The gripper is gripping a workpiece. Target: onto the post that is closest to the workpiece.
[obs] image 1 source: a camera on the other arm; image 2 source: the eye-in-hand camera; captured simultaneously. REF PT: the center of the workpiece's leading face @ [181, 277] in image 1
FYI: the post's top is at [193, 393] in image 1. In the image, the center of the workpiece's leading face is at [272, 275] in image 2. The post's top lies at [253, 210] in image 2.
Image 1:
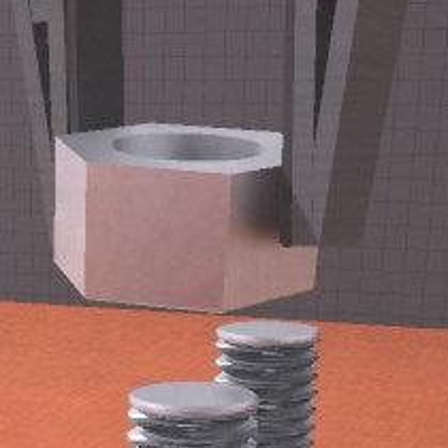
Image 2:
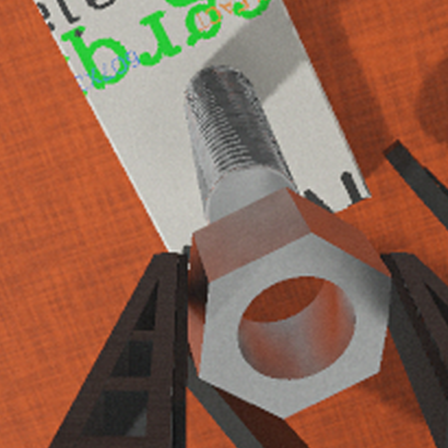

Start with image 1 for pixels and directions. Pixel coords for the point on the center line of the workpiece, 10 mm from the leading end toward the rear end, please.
[186, 182]
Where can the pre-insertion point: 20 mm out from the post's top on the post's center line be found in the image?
[198, 213]
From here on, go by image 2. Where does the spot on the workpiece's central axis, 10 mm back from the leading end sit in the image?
[290, 313]
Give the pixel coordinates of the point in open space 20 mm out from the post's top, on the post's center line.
[271, 269]
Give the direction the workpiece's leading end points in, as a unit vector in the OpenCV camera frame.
[-0.17, -0.34, 0.93]
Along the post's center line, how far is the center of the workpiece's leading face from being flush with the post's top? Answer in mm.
14 mm
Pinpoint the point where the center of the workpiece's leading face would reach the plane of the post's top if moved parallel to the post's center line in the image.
[260, 235]
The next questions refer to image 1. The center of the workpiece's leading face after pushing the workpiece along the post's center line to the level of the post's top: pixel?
[178, 400]
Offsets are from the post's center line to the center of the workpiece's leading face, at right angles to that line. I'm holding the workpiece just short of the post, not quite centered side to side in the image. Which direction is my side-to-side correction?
Rightward.
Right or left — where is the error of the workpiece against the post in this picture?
Left
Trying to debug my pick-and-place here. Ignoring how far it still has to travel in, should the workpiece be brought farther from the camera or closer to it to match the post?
Farther
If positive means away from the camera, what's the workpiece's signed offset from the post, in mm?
-4 mm
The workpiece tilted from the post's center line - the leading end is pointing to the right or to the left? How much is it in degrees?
Left, 2°
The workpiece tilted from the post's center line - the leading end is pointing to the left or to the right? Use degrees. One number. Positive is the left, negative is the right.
2
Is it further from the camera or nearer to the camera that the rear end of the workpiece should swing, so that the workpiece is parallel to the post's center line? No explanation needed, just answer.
Further
